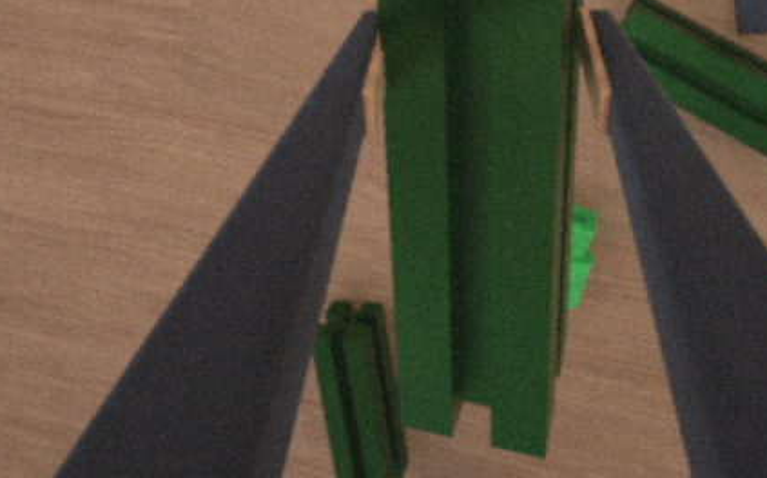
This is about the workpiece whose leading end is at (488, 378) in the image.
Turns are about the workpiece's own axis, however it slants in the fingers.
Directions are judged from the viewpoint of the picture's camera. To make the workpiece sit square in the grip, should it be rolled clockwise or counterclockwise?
Counterclockwise

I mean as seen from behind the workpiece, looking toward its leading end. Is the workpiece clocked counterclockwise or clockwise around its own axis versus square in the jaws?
Clockwise
